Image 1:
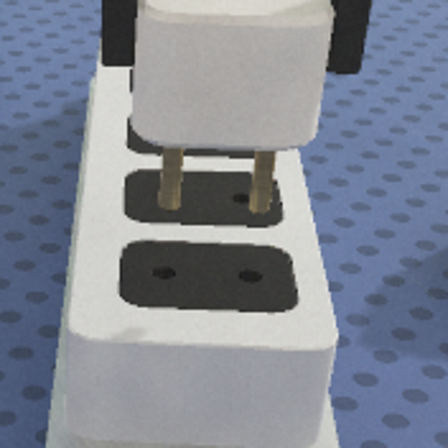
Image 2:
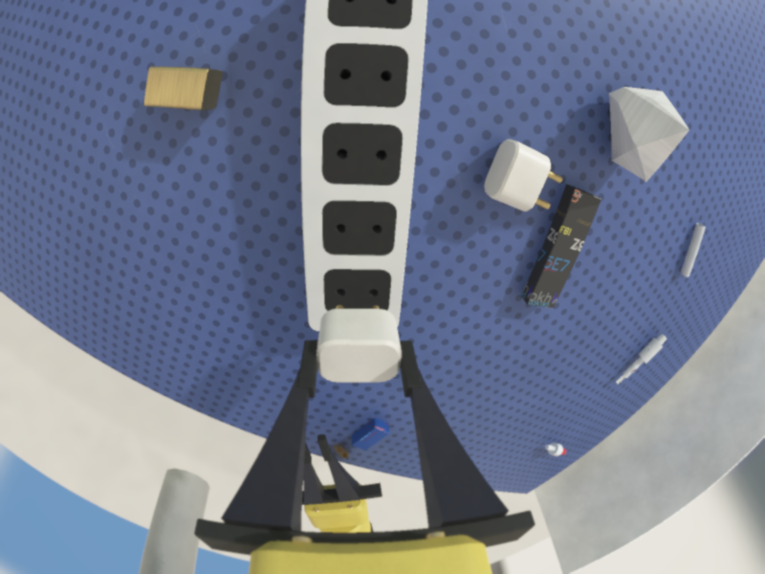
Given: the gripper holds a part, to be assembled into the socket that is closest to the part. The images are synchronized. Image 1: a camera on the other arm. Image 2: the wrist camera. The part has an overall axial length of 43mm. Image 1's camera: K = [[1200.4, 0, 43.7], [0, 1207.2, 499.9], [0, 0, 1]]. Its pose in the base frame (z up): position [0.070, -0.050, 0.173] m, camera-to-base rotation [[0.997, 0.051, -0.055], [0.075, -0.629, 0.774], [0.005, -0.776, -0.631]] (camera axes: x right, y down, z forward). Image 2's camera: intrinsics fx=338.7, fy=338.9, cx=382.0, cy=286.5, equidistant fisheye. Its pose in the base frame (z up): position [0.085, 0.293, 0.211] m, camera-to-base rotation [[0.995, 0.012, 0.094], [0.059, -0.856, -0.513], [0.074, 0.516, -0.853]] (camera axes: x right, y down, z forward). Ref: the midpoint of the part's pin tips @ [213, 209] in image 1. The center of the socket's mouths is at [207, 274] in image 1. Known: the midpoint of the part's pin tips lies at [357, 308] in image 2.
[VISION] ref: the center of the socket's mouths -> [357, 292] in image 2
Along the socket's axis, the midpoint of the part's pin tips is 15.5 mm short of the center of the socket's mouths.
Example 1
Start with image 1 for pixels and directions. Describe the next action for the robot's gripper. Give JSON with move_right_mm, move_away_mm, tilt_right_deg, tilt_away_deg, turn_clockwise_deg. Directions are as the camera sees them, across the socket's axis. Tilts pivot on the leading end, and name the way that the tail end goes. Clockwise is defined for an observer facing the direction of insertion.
{"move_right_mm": 0.0, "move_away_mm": 0.0, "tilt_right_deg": 0, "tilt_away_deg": 0, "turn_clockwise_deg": 0}
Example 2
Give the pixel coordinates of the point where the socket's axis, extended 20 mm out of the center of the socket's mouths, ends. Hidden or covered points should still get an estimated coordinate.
[215, 189]
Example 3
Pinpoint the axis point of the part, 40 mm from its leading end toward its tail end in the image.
[233, 14]
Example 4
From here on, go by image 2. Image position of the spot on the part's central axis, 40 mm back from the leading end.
[358, 359]
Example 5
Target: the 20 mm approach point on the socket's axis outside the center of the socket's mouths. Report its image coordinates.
[357, 312]
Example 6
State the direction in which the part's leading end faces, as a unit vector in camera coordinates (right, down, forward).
[-0.07, -0.52, 0.85]
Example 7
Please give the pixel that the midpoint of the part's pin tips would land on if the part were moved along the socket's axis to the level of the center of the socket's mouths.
[357, 292]
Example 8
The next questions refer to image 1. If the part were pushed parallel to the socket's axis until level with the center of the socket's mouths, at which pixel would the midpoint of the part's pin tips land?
[207, 274]
